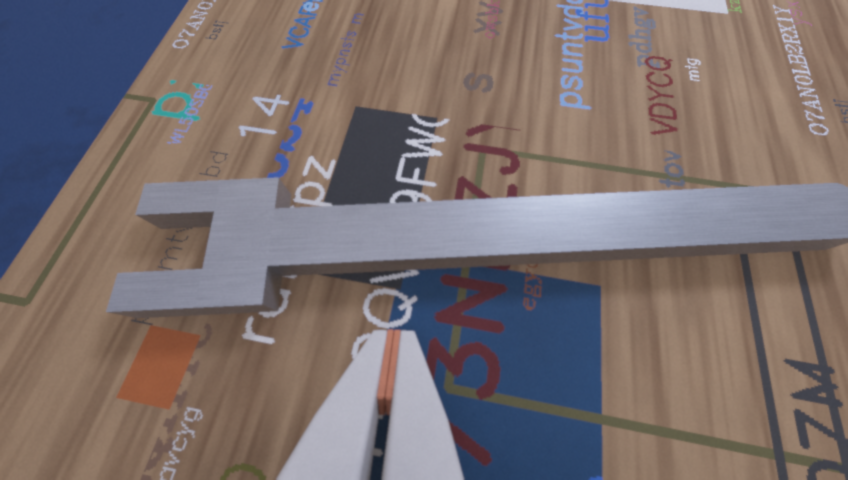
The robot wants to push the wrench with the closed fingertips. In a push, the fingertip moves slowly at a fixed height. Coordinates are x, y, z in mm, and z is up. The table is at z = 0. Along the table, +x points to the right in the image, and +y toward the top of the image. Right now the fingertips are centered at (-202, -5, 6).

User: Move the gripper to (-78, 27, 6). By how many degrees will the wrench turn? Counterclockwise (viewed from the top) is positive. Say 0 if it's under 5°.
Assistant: 0

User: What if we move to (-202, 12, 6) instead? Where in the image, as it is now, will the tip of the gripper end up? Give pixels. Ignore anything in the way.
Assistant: (396, 284)

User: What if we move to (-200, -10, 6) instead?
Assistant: (401, 354)

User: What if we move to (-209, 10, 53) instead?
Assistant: (339, 230)

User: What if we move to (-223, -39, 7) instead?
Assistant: (312, 468)
